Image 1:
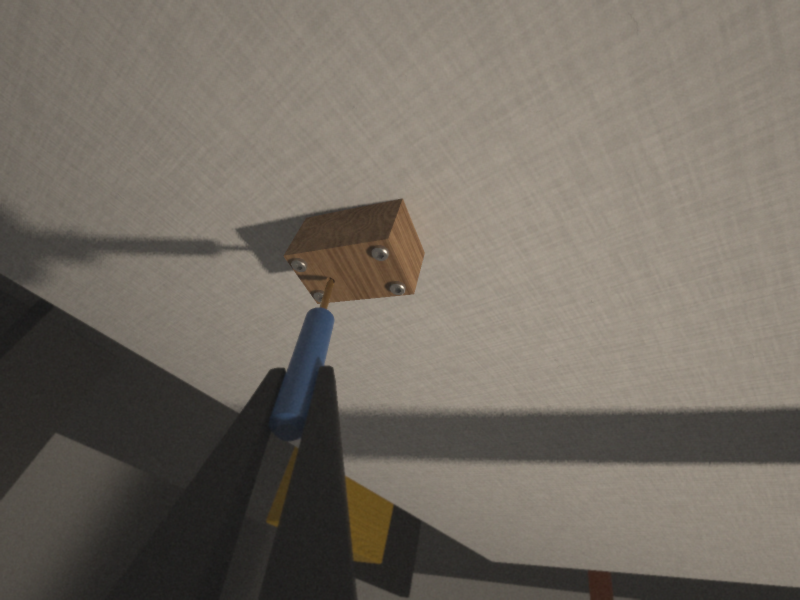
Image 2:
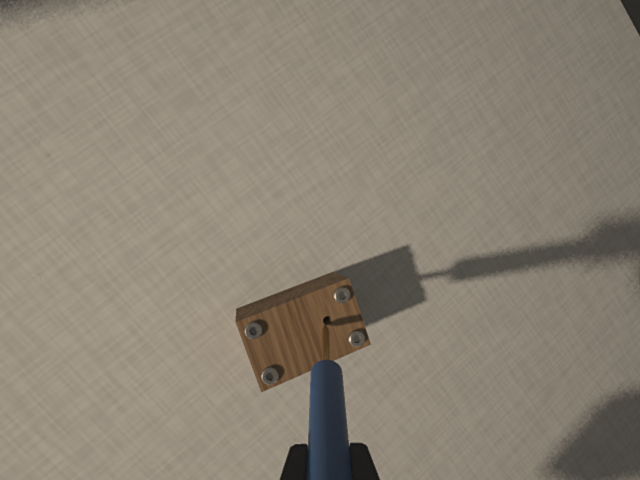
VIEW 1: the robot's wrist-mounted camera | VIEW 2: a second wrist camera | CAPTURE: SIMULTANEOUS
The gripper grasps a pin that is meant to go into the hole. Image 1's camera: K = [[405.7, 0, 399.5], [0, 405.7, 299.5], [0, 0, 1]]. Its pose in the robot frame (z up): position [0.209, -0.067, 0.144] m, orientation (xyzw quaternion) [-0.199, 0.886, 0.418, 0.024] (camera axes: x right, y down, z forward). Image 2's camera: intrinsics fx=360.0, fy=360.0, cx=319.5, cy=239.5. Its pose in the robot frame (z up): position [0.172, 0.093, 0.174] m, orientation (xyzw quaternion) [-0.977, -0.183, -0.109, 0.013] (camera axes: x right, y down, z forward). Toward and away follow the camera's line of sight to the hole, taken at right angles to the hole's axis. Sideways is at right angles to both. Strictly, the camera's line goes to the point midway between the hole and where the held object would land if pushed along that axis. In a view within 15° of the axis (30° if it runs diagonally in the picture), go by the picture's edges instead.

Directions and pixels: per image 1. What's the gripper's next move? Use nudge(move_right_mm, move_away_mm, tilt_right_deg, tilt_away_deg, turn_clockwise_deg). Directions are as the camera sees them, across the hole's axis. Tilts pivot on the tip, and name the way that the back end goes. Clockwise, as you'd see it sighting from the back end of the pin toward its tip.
nudge(-0.2, 1.9, -4, 20, 0)
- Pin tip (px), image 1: (331, 278)
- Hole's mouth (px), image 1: (330, 280)
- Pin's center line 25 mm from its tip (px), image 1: (322, 309)
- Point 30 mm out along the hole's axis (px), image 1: (306, 333)
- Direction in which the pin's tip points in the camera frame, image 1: [0.00, -0.53, 0.85]
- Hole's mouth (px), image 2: (327, 320)
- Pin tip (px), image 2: (325, 324)
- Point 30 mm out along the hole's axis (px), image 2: (348, 341)
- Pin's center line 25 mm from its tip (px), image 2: (326, 361)
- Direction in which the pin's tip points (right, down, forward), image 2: [0.00, -0.29, 0.96]
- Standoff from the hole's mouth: 0.2 mm
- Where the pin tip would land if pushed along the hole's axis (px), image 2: (325, 324)
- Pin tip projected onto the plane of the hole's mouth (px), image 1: (332, 278)
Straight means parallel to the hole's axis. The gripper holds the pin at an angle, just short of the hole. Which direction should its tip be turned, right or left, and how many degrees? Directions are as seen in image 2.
Left, 12.1 degrees
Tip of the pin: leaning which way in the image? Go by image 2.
Right
